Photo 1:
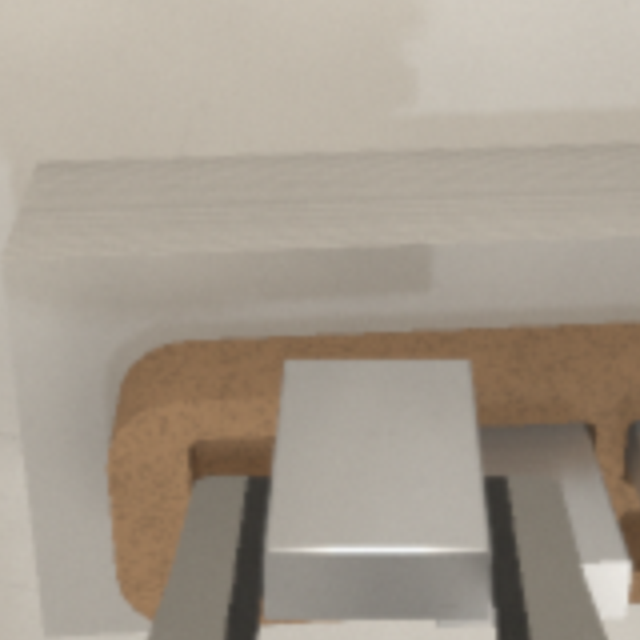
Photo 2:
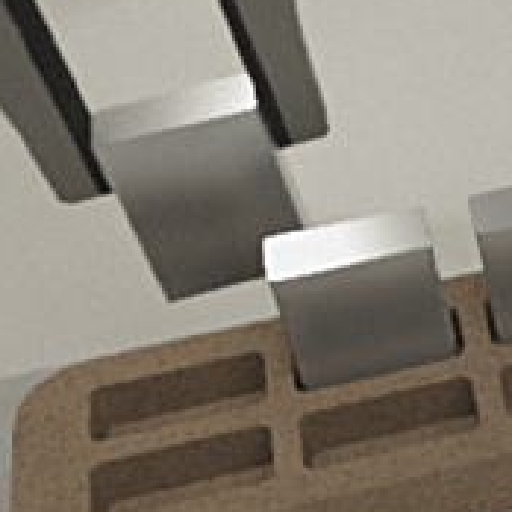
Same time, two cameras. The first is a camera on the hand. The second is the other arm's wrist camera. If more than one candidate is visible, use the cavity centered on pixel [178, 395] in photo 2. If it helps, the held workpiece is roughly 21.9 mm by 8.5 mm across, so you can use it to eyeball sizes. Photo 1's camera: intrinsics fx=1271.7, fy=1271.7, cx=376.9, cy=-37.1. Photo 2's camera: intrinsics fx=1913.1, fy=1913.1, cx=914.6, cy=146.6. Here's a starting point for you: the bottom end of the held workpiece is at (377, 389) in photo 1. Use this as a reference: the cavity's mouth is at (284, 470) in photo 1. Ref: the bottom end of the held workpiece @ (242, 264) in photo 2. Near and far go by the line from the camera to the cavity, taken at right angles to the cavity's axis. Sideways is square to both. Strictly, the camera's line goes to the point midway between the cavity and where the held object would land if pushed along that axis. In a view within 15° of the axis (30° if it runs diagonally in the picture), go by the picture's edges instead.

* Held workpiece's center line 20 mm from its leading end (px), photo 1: (377, 511)
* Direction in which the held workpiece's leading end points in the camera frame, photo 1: [0.00, -0.32, 0.95]
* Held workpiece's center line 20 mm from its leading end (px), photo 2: (197, 163)
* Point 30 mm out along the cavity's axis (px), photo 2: (117, 244)
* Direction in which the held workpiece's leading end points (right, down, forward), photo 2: [0.08, 0.75, 0.66]
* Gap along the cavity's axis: 6 mm
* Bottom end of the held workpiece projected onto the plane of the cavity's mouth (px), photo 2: (252, 295)
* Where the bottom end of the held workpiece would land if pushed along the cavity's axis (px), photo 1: (373, 354)
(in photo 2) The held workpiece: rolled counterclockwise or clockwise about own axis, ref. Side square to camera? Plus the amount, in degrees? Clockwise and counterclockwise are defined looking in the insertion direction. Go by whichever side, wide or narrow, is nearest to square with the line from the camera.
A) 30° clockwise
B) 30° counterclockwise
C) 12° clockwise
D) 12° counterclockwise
C
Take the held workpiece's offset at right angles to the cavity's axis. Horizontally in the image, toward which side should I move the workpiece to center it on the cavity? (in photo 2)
The left.
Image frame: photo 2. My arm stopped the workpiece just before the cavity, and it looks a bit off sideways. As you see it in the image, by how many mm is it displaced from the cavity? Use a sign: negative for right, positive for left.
-14 mm
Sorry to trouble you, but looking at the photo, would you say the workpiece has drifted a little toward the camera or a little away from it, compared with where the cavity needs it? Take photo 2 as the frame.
away
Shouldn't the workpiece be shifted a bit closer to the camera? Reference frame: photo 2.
Yes
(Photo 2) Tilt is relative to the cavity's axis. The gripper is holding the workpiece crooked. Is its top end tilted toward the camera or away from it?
away
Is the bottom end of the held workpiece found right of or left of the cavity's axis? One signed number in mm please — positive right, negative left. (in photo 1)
+12
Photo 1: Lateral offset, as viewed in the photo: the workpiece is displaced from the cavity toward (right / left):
Right
